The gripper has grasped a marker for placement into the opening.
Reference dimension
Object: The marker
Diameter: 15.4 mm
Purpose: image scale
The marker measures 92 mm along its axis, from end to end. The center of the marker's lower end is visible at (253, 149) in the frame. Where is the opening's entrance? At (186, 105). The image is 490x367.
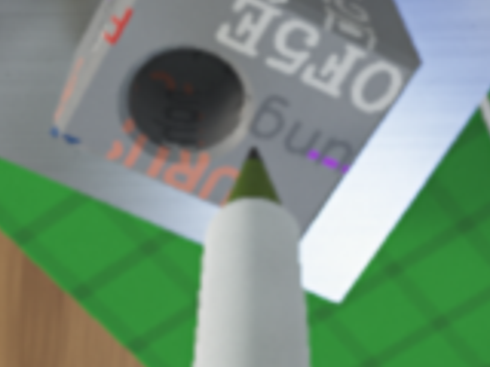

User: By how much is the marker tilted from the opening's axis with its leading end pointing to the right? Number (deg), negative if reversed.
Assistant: 2
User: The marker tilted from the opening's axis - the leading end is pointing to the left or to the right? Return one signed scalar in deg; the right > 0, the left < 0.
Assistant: 2
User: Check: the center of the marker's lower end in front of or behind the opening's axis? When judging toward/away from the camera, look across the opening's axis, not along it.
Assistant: behind
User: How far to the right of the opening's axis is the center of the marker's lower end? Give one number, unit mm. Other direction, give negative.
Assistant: 12.8
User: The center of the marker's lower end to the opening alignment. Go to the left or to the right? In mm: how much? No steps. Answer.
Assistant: 12.8 mm left
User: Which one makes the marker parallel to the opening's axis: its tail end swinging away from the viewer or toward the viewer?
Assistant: away
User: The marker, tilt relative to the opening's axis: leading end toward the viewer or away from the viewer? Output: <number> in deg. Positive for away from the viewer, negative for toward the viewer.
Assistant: 2
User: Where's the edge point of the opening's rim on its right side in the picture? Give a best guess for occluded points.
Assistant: (246, 104)
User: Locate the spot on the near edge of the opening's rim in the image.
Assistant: (185, 51)
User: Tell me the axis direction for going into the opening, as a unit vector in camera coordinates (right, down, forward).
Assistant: [-0.03, -0.35, 0.93]
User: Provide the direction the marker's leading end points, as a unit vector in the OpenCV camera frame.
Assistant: [0.01, -0.32, 0.95]
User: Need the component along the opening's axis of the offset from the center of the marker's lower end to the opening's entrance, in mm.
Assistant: 3.2
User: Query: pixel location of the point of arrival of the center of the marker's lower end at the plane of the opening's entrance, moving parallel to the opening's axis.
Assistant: (253, 140)
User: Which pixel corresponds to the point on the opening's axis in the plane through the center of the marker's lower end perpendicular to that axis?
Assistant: (185, 113)
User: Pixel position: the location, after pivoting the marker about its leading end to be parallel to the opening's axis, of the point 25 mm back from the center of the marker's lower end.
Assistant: (259, 232)
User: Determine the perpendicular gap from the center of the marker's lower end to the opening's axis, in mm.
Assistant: 15.1
